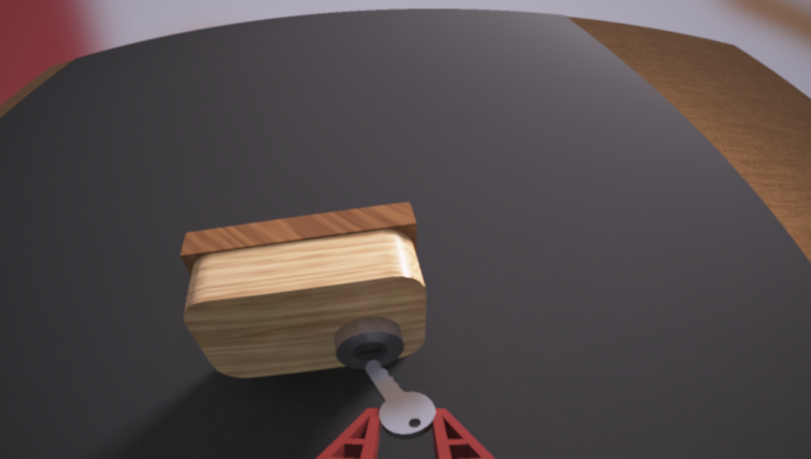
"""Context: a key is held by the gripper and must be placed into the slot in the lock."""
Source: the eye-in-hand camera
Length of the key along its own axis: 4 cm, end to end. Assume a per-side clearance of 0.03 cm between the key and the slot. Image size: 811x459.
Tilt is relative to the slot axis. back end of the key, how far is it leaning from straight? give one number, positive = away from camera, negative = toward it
-18°
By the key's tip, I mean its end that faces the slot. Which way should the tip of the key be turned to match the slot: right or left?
Right
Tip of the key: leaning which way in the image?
Left
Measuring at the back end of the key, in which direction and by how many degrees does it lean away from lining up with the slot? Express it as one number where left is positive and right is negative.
-17°
